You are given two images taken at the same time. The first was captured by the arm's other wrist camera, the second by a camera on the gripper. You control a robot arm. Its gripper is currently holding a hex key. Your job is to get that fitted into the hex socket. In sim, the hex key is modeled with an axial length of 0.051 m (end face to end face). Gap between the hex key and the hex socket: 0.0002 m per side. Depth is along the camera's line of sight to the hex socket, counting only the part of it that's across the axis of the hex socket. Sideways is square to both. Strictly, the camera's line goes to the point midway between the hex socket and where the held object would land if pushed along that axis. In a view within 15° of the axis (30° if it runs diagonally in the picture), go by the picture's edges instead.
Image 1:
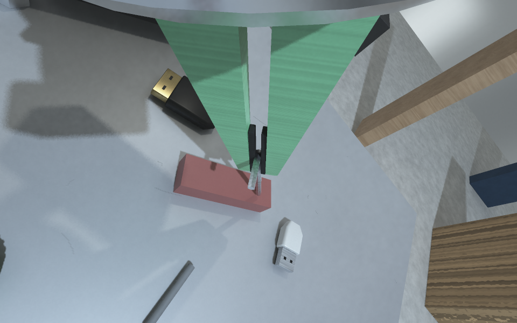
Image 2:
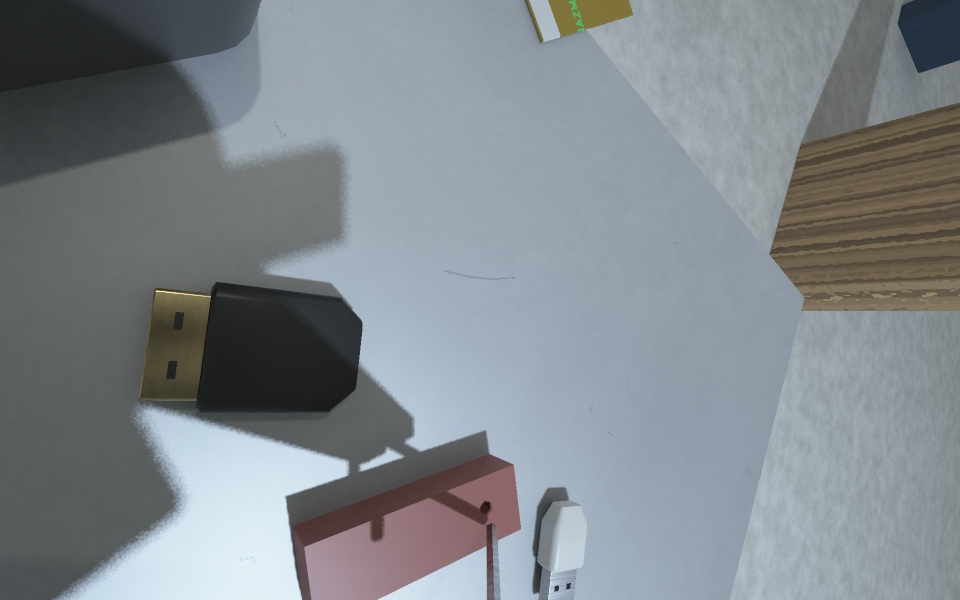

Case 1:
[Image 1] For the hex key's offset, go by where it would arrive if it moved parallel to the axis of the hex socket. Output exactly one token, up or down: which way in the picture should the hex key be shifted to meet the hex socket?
up

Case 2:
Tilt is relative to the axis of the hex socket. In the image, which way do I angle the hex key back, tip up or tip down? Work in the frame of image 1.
Tip up

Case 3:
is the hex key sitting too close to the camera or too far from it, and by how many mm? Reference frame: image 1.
too close to the camera, 3.2 mm

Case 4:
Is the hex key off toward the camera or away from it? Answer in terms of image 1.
toward

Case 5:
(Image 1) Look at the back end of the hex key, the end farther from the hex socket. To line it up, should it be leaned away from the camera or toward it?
Away

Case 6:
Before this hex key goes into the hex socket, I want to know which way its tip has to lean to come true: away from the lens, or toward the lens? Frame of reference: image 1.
Toward the lens

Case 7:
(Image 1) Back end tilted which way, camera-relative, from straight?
Toward the camera.

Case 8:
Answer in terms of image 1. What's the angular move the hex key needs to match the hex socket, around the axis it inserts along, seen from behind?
9 degrees counterclockwise

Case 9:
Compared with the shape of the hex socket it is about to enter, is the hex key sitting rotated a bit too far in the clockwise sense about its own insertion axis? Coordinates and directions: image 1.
Yes
